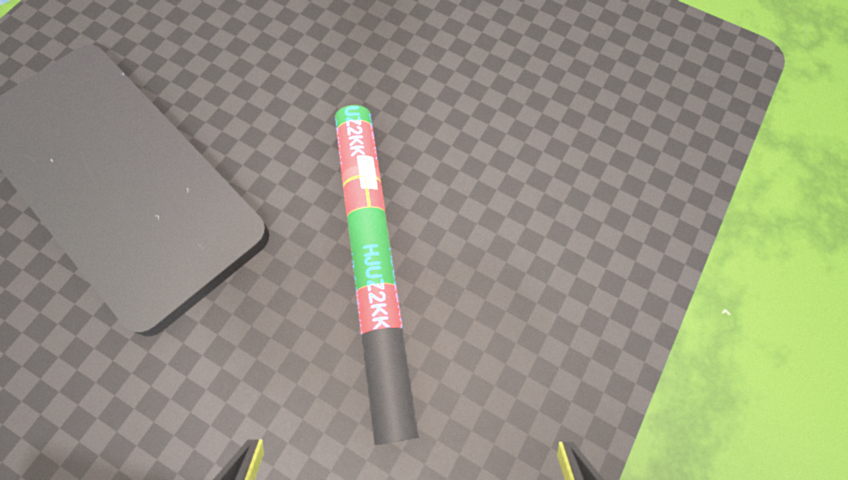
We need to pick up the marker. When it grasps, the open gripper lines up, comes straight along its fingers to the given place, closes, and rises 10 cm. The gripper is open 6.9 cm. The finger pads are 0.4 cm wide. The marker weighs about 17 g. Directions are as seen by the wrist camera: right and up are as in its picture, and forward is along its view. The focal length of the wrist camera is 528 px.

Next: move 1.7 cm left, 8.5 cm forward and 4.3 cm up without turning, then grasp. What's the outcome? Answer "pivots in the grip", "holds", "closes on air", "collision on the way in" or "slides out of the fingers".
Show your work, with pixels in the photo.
Open fingertips: (285, 253) and (459, 255)
Their height above the table: 1.5 cm
Way in: clear.
The fingers overlap it by 0.4 cm from their tips.
They meet a corner or a slope.
That's too steep for friction to hold.
Answer: slides out of the fingers
